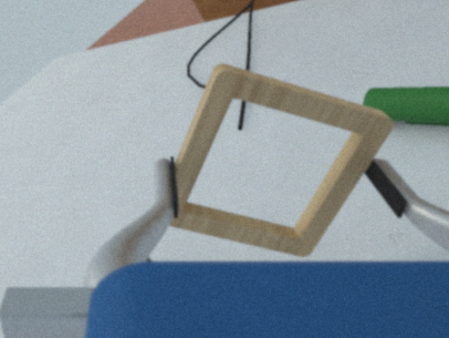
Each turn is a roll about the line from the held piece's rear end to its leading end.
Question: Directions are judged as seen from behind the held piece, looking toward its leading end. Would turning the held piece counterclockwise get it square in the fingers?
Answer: Yes
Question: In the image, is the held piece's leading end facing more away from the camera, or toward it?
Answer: Away
